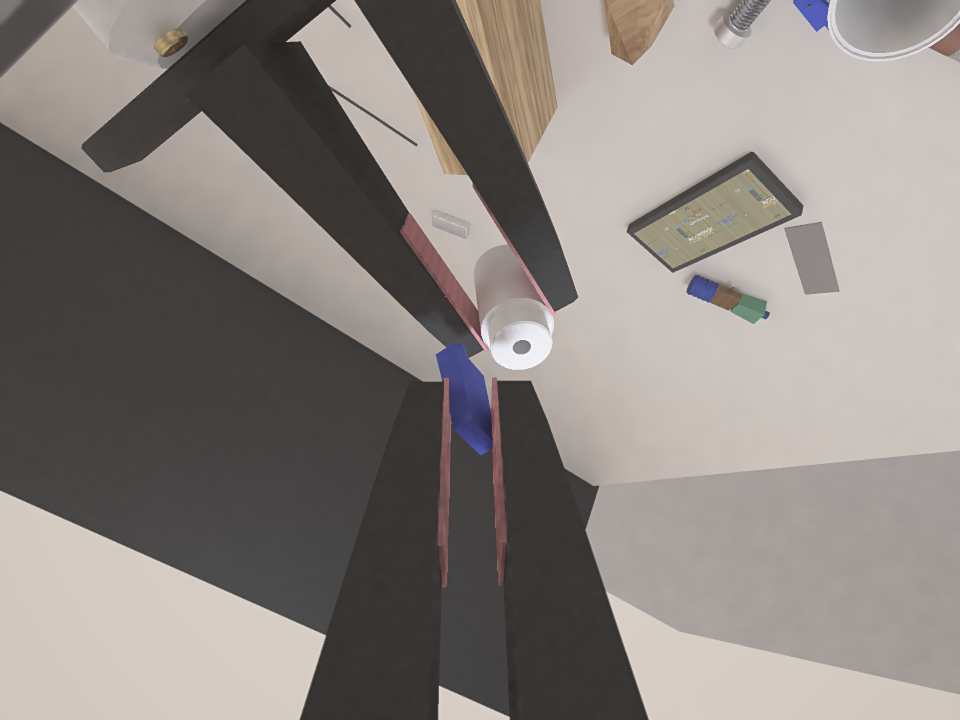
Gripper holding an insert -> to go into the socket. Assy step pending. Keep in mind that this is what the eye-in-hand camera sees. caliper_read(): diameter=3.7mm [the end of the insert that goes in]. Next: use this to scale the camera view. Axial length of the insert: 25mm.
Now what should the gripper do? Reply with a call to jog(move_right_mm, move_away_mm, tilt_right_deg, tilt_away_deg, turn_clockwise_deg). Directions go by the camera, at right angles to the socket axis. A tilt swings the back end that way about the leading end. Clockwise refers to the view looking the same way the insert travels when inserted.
jog(13.4, 2.1, -5, 2, 0)

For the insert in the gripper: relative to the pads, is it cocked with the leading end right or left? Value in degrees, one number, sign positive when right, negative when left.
-8
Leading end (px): [456, 350]
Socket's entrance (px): [521, 347]
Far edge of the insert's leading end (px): [458, 357]
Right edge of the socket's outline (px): [531, 345]
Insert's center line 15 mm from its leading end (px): [467, 398]
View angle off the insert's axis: 37°

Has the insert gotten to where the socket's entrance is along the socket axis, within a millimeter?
Yes
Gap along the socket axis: 0.3 mm
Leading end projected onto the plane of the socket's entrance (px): [456, 349]
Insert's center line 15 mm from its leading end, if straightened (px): [460, 400]
